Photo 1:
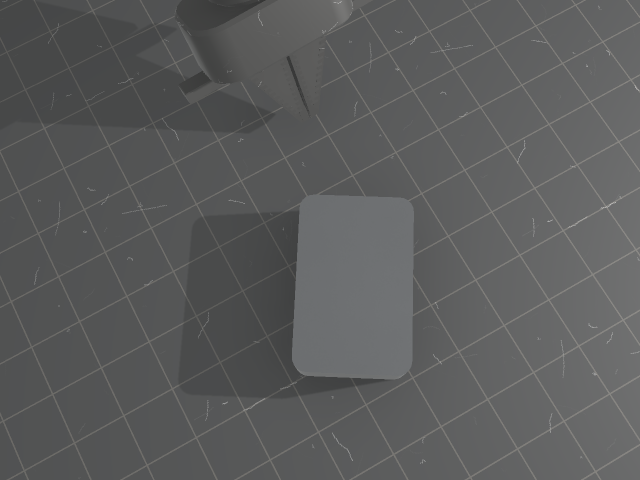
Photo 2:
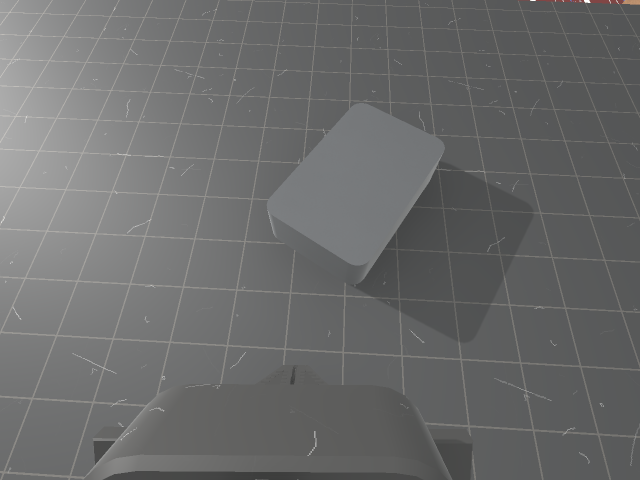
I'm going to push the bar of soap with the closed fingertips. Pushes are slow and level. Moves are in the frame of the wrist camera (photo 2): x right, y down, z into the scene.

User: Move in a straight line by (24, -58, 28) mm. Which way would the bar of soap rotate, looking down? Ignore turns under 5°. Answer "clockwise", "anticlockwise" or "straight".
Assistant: straight
